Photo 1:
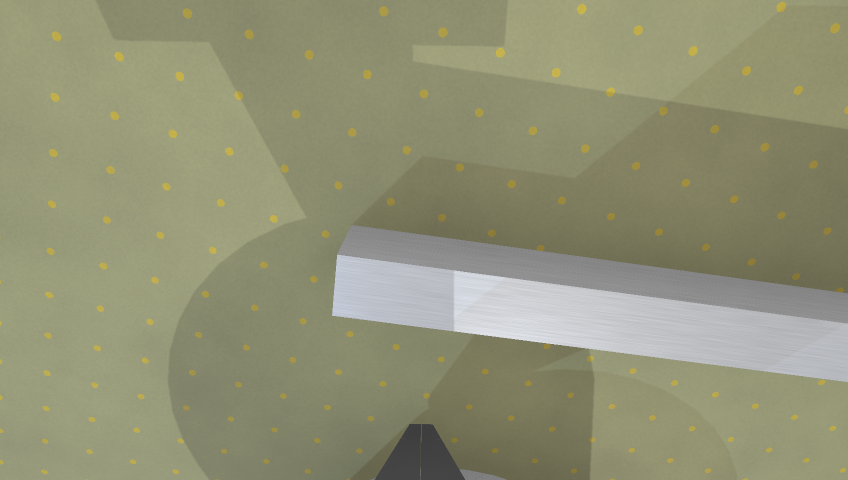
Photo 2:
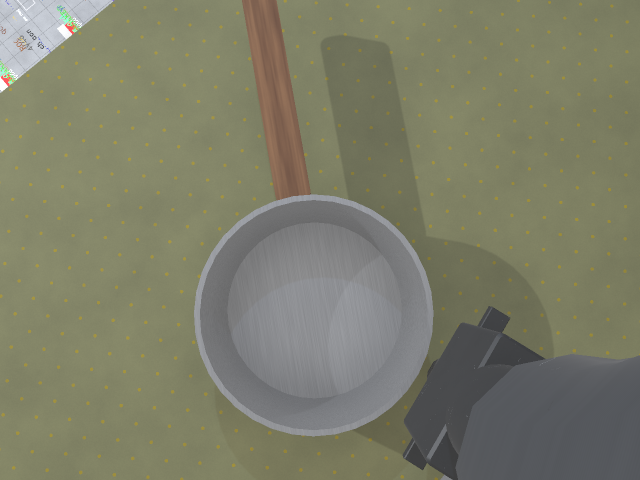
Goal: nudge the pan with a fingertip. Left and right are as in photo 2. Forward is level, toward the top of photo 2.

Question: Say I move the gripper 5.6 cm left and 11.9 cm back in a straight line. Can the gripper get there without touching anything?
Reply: Yes
